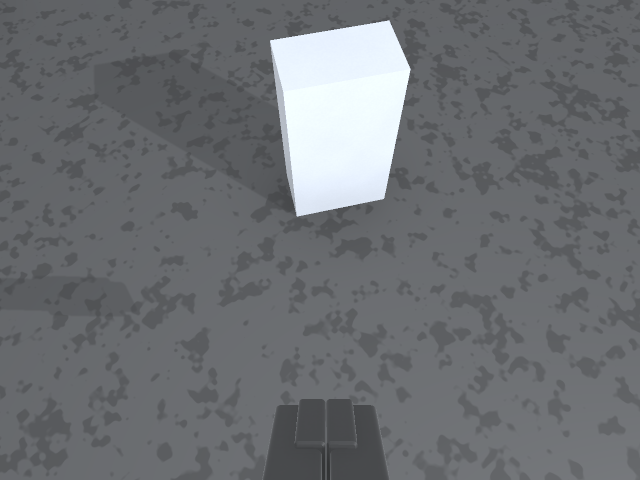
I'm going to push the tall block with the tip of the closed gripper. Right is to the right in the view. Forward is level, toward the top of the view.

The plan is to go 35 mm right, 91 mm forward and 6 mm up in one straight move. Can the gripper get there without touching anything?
Yes
